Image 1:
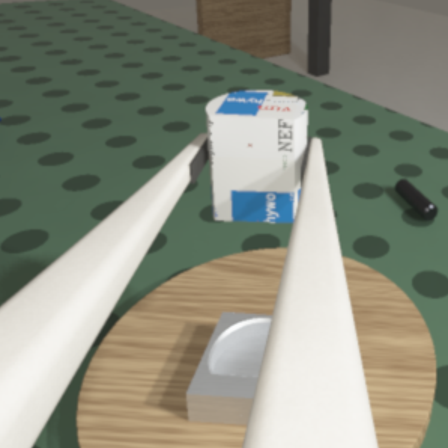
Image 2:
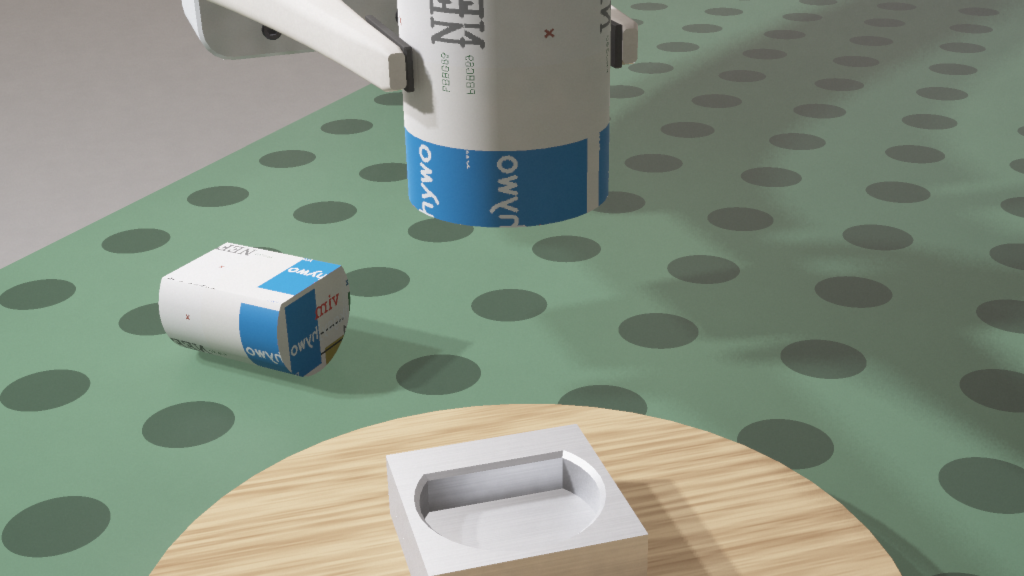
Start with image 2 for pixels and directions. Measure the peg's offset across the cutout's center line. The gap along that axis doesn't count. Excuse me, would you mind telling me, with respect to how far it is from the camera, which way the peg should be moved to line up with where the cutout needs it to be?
Farther from the camera
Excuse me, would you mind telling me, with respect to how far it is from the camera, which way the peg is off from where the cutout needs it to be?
Too near the camera
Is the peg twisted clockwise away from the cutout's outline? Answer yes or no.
No
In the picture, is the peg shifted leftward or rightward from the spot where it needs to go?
It's shifted rightward.
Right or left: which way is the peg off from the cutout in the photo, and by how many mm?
Right, 1 mm
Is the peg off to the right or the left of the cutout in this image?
The right
